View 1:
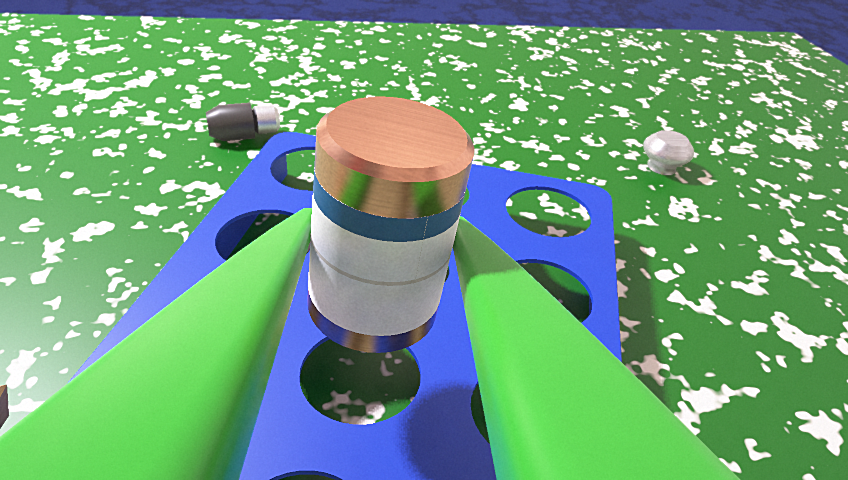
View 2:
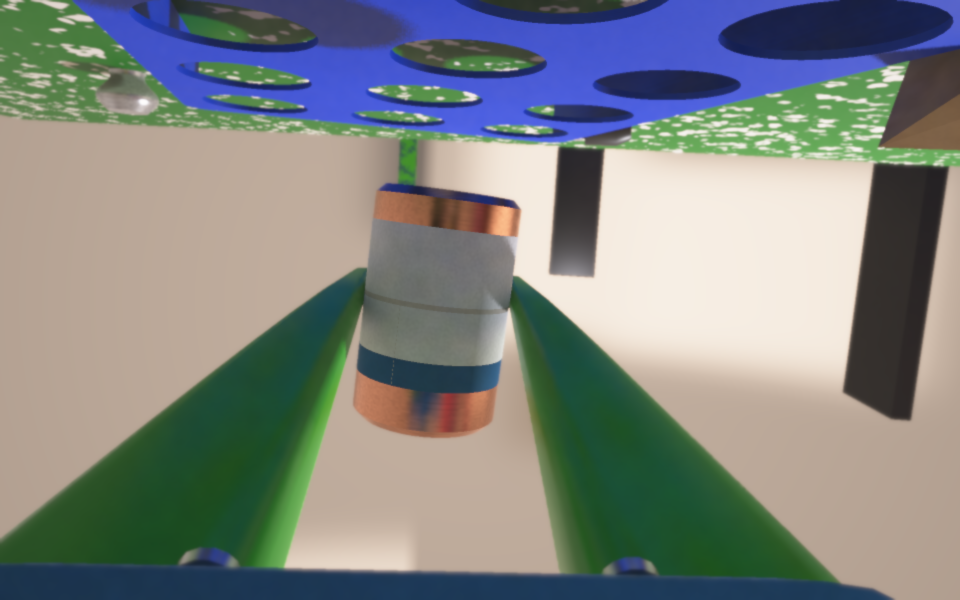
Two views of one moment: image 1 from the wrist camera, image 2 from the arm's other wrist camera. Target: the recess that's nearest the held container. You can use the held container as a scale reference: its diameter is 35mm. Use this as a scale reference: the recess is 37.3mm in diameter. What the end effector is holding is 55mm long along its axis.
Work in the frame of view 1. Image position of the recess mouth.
(360, 372)

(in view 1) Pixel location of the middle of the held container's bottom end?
(372, 308)

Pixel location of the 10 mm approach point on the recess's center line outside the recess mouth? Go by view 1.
(361, 351)

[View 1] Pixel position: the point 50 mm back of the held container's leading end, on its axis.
(394, 150)

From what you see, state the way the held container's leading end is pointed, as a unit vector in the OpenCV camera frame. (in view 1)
[-0.15, 0.77, 0.62]

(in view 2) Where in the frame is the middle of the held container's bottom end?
(450, 192)

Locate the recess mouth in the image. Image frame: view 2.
(468, 61)

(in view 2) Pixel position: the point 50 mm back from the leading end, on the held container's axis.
(425, 394)

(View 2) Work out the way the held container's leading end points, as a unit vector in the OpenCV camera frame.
[0.13, -0.98, -0.12]

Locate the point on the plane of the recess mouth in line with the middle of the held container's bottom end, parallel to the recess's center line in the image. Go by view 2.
(457, 57)

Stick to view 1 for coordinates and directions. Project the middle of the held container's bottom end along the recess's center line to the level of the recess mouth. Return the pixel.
(369, 380)

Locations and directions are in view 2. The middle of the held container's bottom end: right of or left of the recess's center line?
left

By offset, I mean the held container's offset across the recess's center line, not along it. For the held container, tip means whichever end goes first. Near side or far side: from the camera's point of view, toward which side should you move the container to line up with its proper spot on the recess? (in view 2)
Far side

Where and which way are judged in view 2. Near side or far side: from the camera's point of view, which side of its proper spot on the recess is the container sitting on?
Near side

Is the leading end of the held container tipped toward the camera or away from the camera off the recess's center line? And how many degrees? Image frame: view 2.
away, 0.1 degrees

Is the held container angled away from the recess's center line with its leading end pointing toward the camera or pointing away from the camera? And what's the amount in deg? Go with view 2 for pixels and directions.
away, 0.1 degrees

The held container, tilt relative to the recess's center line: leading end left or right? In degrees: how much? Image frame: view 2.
right, 4.2 degrees

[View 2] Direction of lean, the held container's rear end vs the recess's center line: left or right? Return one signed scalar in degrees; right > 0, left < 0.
-4.2
